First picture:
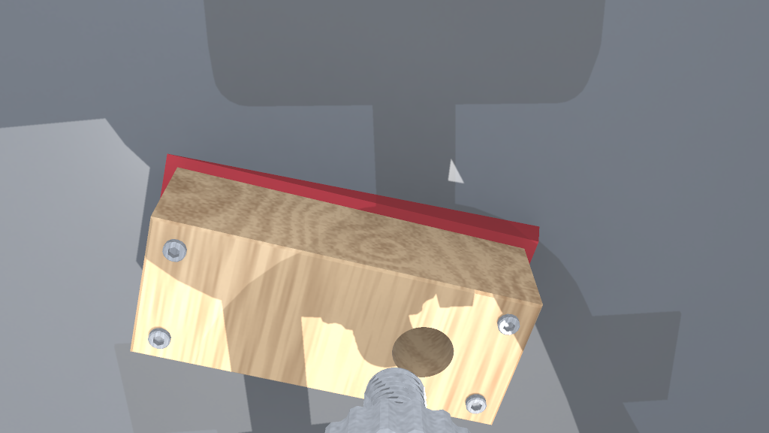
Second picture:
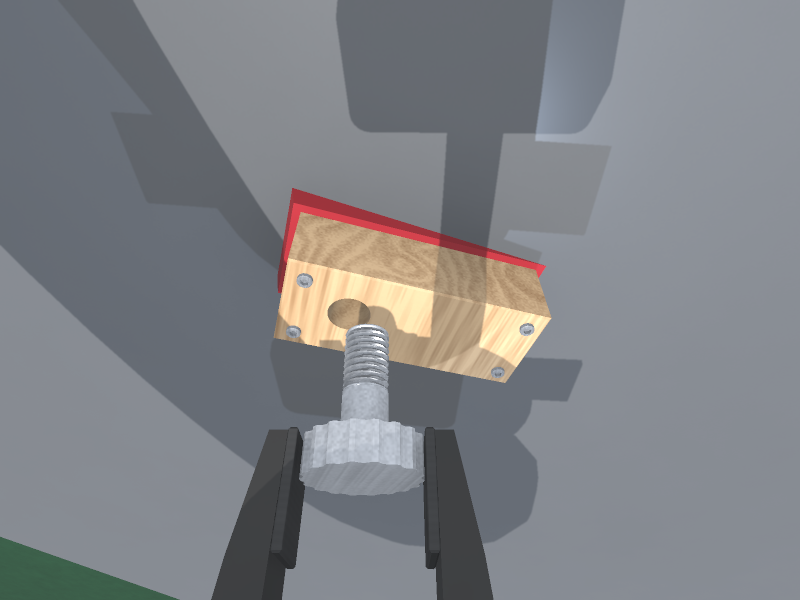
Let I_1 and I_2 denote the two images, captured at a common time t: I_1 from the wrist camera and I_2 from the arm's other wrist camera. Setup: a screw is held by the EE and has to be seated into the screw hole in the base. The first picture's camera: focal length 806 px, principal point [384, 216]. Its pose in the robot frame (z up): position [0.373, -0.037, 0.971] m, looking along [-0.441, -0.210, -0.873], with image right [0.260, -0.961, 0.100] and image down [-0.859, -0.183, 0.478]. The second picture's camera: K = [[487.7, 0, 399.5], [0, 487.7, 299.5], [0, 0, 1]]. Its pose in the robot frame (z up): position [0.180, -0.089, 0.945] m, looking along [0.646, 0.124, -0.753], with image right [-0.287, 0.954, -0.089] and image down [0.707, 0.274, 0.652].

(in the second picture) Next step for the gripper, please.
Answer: Tilt the screw's tail end 2° left and 13° to the near side, pivoting on its tip. Move the screw 0.0057 m left and 0.0029 m to the far side. Then slide it straight in.
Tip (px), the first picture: [394, 394]
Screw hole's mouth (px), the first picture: [422, 352]
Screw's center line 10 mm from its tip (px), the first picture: [395, 419]
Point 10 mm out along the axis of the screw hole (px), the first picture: [425, 384]
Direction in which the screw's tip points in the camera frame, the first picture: [0.01, -0.25, 0.97]
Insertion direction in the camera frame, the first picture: [-0.01, -0.46, 0.89]
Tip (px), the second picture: [367, 334]
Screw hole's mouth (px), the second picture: [349, 314]
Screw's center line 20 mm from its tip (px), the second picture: [365, 403]
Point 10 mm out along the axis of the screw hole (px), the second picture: [346, 339]
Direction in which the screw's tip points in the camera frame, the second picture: [-0.01, -0.82, 0.57]
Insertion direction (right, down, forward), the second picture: [0.00, -0.67, 0.74]
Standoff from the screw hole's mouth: 0.0100 m
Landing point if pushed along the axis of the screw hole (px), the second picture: [369, 309]
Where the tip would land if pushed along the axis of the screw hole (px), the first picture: [393, 362]
